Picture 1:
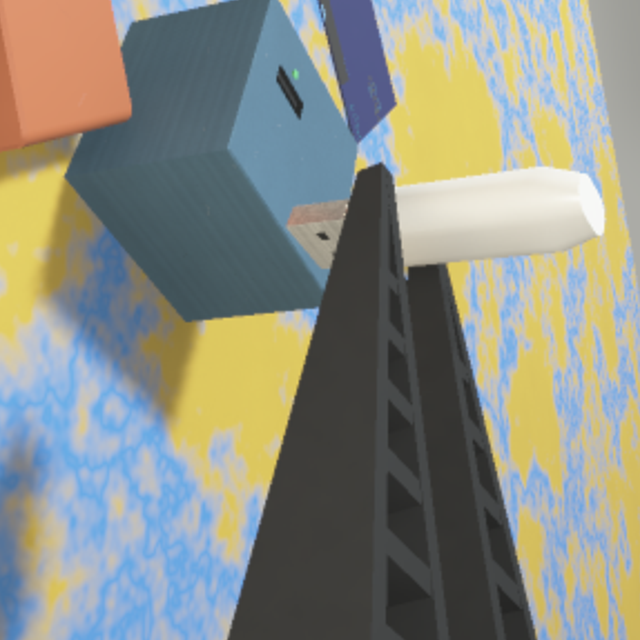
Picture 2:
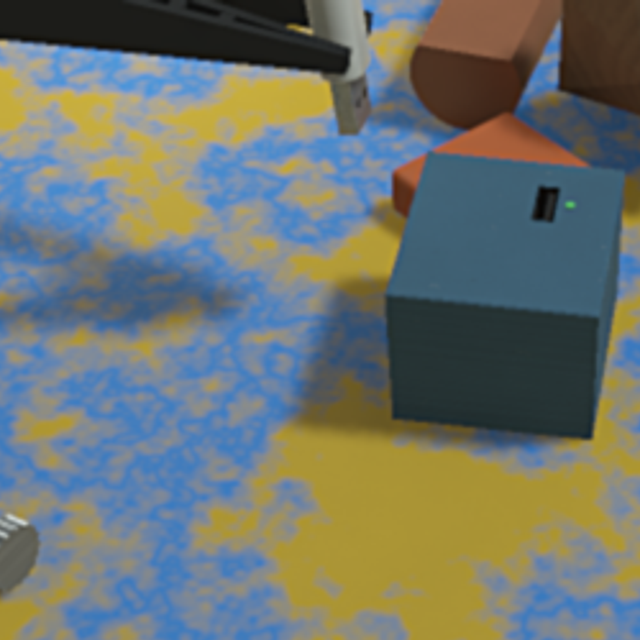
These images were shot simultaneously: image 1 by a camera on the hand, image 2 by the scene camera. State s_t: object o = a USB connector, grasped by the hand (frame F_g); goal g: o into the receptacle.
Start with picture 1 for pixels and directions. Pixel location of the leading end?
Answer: (306, 238)
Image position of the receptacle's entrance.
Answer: (290, 92)
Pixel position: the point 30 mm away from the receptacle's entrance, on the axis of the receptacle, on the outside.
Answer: (427, 67)
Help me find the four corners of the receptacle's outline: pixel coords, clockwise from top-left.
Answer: (280, 63), (303, 104), (299, 121), (275, 80)
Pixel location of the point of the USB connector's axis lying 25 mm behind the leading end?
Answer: (436, 222)
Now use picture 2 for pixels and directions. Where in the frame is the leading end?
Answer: (355, 123)
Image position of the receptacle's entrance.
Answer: (545, 203)
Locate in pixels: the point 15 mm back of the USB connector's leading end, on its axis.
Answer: (343, 56)
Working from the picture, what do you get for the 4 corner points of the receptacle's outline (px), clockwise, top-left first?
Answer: (538, 185), (560, 187), (553, 222), (530, 220)
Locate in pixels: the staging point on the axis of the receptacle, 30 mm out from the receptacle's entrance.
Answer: (548, 83)
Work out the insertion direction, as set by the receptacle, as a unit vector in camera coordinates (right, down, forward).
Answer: [-0.03, 0.65, 0.76]
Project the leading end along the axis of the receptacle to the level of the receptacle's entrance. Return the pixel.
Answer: (359, 173)
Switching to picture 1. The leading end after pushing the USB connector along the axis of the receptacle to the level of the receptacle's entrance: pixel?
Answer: (239, 246)
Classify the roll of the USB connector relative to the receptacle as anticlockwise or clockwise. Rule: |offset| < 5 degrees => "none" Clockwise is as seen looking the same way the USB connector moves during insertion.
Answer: none
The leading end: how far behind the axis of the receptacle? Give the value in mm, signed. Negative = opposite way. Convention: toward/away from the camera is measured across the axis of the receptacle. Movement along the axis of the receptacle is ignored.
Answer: -31.8
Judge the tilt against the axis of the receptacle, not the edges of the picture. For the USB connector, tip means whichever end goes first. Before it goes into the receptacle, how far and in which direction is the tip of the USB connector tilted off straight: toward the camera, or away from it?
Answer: 12° away from the camera
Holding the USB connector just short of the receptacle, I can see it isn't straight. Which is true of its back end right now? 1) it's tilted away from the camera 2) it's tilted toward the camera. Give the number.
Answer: 2
